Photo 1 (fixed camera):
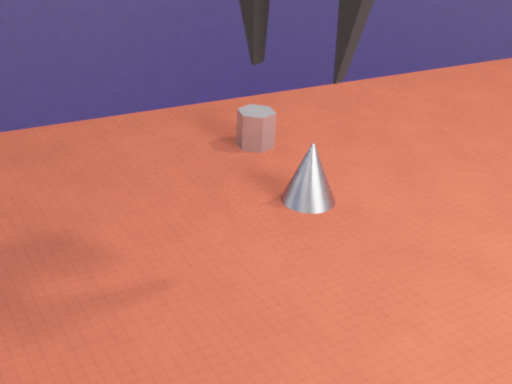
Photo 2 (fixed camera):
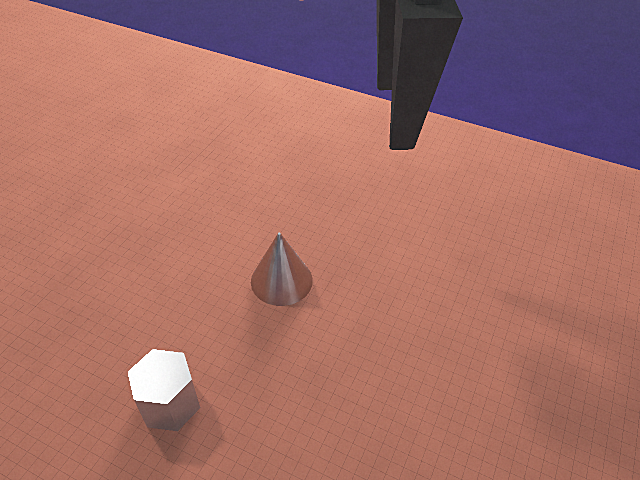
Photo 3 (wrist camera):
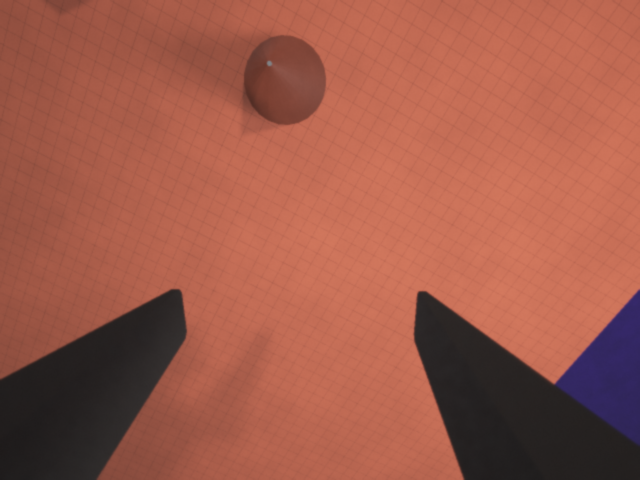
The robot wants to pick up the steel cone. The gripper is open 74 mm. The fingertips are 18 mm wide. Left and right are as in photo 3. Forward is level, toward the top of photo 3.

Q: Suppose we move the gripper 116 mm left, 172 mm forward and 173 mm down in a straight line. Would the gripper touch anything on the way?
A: Yes
